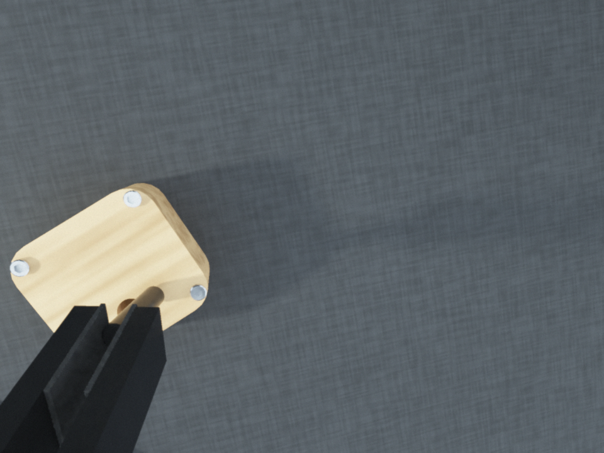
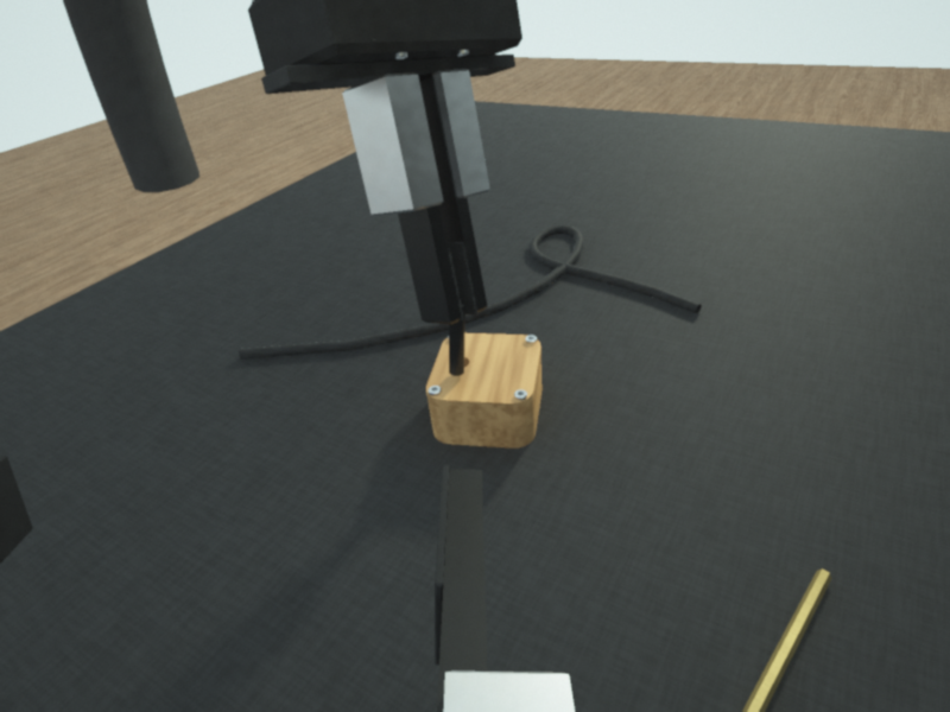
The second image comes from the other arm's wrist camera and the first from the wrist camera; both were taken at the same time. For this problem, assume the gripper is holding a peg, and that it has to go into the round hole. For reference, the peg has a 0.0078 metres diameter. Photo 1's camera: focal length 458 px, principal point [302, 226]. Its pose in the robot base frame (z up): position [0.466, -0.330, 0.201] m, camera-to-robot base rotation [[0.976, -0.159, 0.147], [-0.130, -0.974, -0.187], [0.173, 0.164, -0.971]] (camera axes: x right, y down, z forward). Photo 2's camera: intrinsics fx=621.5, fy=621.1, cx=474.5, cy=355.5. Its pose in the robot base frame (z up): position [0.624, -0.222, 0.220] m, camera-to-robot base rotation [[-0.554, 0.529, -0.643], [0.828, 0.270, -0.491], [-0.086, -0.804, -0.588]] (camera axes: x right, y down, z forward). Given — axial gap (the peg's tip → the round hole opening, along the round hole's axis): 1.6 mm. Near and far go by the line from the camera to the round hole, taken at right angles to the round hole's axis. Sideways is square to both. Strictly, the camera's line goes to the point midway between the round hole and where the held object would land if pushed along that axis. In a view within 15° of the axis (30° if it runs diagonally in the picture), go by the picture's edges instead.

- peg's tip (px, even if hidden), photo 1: [154, 295]
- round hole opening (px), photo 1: [131, 311]
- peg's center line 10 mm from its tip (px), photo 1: [145, 304]
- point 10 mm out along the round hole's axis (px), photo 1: [126, 321]
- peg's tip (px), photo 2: [456, 373]
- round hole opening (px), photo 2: [459, 362]
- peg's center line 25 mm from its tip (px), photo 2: [457, 328]
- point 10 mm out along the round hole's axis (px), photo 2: [457, 346]
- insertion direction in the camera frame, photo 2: [0.09, 0.80, 0.59]
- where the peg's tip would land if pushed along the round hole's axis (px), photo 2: [456, 375]
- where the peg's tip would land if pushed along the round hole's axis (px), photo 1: [155, 294]
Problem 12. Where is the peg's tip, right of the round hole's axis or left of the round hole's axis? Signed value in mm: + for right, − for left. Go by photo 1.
+4.8
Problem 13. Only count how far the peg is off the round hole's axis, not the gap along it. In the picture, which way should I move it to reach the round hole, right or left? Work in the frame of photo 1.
left
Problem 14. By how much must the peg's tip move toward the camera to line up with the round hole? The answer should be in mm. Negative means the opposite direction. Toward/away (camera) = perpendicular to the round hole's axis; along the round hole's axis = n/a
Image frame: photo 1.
-9.7
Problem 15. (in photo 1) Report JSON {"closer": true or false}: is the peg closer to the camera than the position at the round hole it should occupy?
{"closer": true}
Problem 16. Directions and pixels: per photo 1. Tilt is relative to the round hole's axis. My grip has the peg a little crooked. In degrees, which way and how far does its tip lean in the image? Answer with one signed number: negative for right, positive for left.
-8.2°
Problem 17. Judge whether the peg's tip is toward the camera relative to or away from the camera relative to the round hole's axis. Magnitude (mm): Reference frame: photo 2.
toward, 10.6 mm
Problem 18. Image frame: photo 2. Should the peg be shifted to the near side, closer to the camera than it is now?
No
